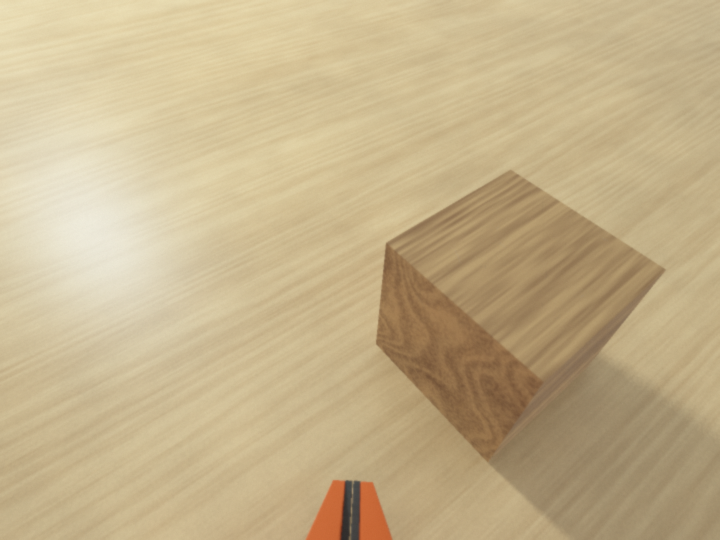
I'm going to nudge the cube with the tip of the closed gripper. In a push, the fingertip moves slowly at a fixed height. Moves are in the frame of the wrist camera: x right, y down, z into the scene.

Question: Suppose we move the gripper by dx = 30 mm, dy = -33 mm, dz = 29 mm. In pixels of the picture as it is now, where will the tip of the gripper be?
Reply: (448, 343)

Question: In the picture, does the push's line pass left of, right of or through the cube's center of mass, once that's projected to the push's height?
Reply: Left of it

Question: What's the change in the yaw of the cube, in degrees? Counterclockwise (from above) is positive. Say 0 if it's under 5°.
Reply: -11

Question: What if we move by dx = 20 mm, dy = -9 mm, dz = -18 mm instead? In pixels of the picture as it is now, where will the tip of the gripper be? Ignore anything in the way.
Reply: (443, 487)
